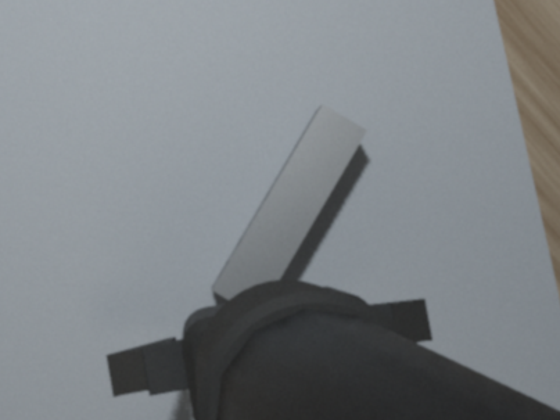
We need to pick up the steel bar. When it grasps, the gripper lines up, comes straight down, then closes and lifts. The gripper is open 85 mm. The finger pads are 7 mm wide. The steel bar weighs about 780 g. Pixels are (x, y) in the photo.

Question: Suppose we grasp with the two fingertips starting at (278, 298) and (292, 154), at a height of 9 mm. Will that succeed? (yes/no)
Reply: no
